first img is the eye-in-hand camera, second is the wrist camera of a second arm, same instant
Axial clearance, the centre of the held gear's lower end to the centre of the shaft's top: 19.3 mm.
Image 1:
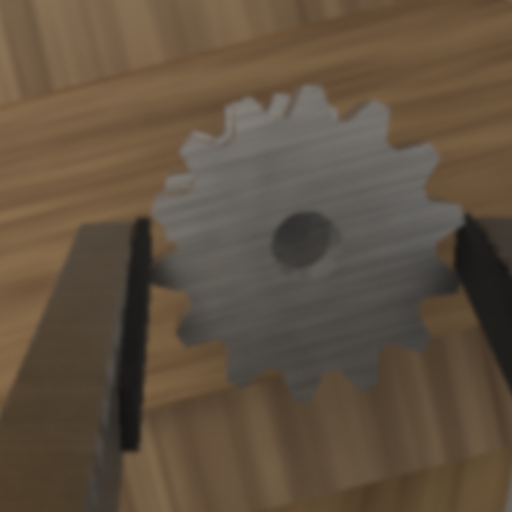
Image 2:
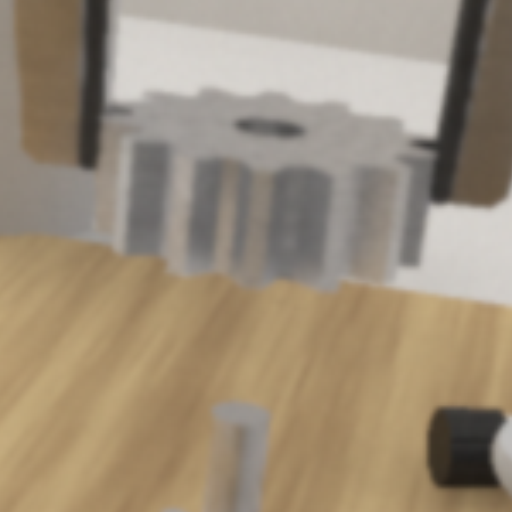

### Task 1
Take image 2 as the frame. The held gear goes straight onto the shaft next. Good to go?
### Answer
Yes. It's lined up and straight, so guide it straight on.
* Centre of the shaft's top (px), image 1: (287, 222)
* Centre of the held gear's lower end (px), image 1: (298, 235)
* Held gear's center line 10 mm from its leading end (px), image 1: (306, 245)
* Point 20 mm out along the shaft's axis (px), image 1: (300, 237)
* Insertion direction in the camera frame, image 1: [-0.01, -0.11, 0.99]
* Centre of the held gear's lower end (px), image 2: (258, 236)
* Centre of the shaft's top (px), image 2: (241, 413)
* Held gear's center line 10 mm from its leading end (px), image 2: (268, 140)
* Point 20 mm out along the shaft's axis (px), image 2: (260, 230)
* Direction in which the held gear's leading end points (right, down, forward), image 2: [-0.10, 0.92, 0.38]
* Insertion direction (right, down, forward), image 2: [-0.10, 0.92, 0.38]
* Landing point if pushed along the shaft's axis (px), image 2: (240, 412)
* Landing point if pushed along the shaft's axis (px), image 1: (286, 221)
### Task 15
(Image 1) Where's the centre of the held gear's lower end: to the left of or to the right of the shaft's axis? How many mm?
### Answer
Left, 0.2 mm
